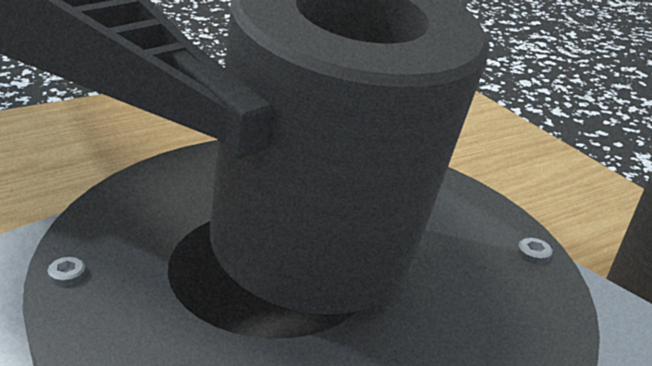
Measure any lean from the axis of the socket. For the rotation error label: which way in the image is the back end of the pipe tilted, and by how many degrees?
Right, 5°

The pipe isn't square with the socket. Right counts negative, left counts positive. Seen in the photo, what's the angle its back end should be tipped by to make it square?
5°

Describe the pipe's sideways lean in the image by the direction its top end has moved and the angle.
Right, 5°

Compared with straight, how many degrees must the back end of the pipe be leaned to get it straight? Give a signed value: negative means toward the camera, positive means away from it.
+6°

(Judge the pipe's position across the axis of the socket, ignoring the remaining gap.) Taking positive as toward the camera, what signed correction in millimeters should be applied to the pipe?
+3 mm

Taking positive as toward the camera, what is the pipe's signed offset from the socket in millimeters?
-3 mm

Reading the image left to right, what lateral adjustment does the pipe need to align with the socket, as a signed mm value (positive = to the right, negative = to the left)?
-7 mm

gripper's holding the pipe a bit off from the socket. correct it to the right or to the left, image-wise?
to the left

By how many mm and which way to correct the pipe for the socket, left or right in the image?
7 mm left
